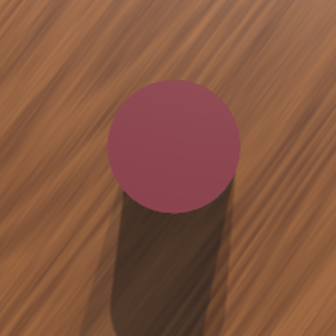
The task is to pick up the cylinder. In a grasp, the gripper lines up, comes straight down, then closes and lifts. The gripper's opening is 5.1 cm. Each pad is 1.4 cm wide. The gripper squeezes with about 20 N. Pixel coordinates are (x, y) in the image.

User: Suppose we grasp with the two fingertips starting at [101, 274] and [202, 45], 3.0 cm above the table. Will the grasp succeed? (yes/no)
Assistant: yes
